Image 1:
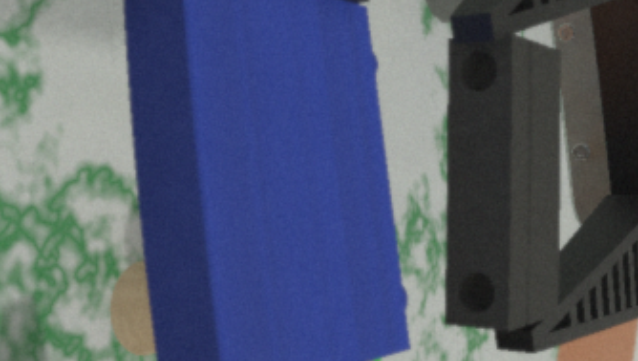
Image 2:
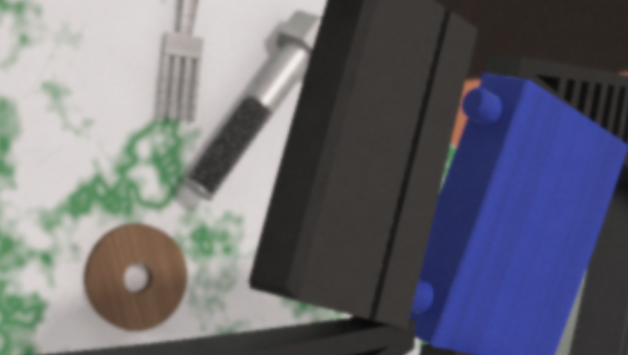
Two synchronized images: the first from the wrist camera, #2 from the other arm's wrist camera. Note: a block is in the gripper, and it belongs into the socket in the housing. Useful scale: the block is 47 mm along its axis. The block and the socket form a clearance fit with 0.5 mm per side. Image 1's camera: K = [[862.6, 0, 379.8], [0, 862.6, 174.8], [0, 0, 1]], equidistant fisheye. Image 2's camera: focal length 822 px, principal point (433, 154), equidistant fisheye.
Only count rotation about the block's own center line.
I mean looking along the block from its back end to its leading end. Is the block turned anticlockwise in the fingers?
yes

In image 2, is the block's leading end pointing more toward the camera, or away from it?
toward
